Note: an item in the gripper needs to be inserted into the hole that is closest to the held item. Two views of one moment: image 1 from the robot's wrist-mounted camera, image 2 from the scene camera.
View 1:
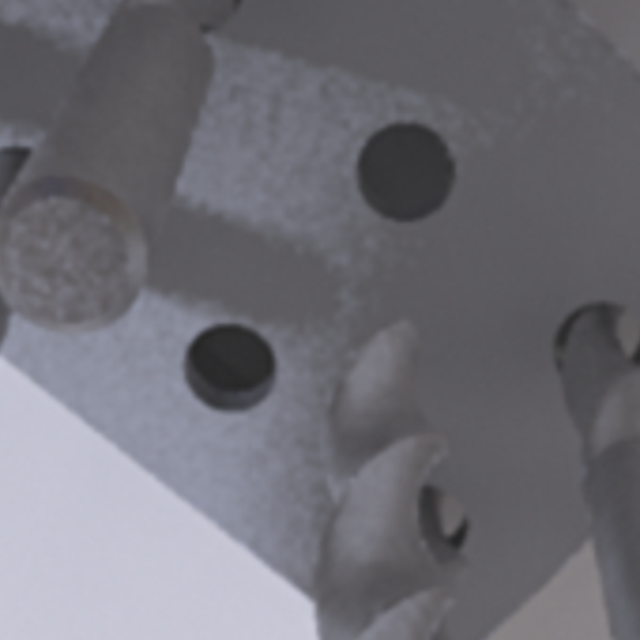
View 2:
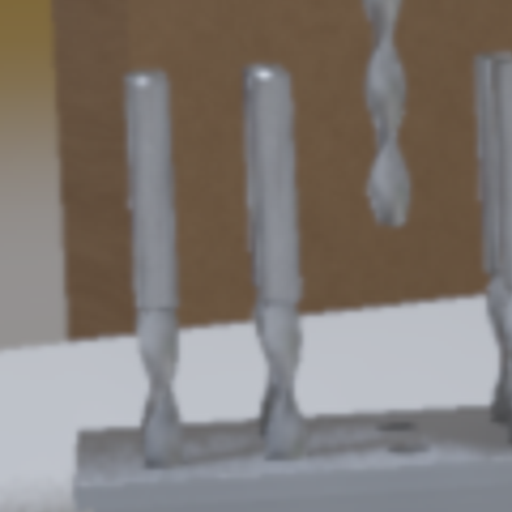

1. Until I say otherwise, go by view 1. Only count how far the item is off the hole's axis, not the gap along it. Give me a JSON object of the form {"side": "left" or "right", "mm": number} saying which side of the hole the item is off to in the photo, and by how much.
{"side": "left", "mm": 1.4}

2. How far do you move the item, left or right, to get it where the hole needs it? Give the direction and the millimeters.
1.4 mm right

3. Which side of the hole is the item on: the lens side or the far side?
the far side
